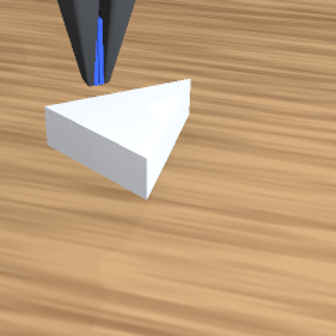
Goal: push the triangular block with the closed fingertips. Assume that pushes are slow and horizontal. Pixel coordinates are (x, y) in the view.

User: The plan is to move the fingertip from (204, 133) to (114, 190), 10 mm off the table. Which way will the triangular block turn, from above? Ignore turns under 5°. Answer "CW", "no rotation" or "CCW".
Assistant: CW
